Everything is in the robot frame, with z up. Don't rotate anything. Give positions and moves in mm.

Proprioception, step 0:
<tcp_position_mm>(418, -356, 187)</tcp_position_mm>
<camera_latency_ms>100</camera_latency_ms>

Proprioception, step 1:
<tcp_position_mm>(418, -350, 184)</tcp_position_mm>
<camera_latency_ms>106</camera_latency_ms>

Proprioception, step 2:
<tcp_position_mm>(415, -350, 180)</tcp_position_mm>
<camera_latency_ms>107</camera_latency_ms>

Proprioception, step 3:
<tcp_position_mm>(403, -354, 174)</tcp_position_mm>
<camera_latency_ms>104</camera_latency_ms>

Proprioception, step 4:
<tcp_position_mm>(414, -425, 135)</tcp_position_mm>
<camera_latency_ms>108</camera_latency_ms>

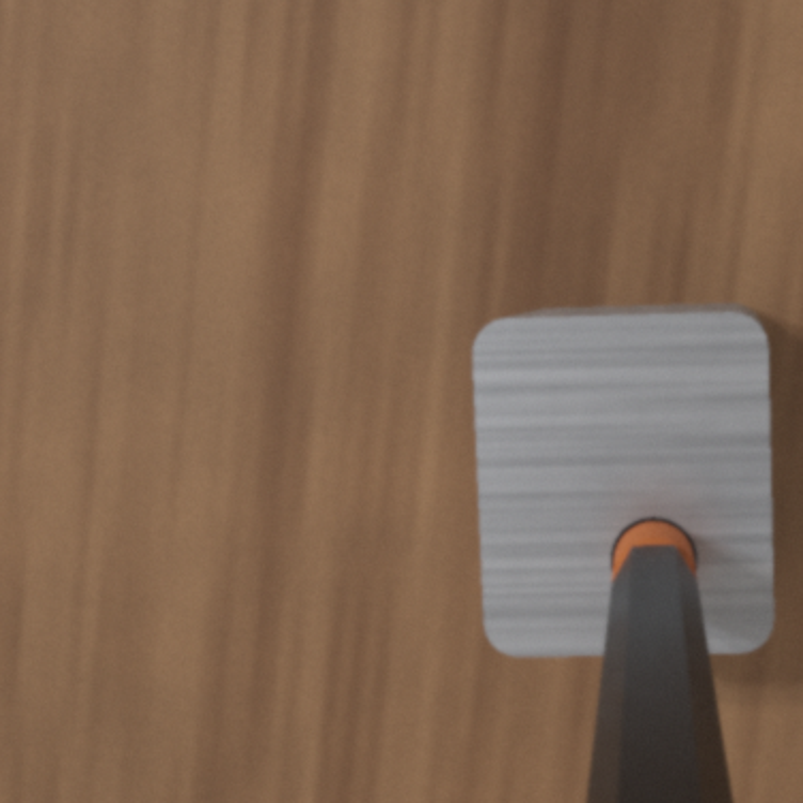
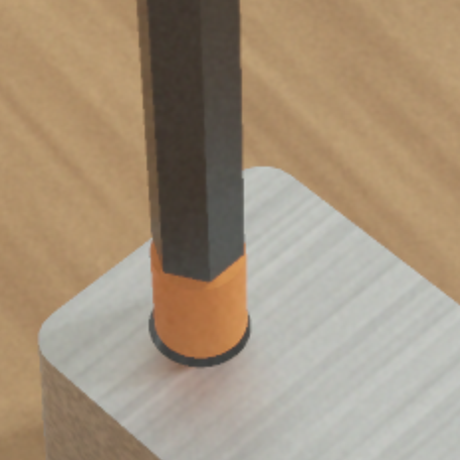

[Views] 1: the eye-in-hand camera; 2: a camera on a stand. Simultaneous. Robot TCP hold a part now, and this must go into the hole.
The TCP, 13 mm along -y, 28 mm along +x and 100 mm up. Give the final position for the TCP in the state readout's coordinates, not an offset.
(442, -438, 235)
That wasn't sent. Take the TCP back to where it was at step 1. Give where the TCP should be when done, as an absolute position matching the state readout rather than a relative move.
(418, -350, 184)
